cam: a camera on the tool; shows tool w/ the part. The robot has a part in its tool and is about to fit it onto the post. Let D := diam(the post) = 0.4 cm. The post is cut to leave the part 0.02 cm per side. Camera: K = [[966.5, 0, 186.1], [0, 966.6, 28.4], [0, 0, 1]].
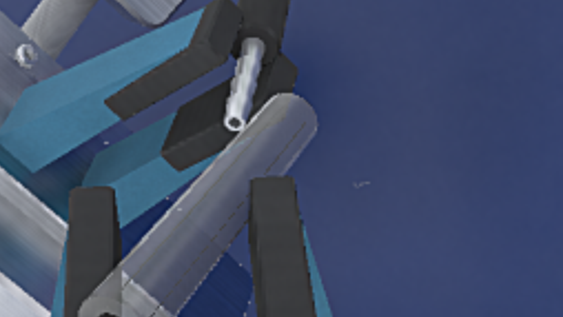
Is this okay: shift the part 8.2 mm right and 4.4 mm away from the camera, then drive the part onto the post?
Not yet. That move goes the wrong way. Tilt the part's rear end 16.6 degrees right and 8.4 degrees away from the camera, pivoting on its leading end. Move the part 8.2 mm left and 4.4 mm away from the camera. Then slide it straight on.
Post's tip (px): [234, 122]
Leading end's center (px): [291, 118]
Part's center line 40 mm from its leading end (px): [166, 267]
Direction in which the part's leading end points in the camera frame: [0.45, -0.35, 0.82]
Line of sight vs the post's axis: 40.3 degrees
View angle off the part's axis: 33.8 degrees
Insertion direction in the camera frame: [0.19, -0.55, 0.81]
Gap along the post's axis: 1.4 mm
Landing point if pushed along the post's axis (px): [292, 112]
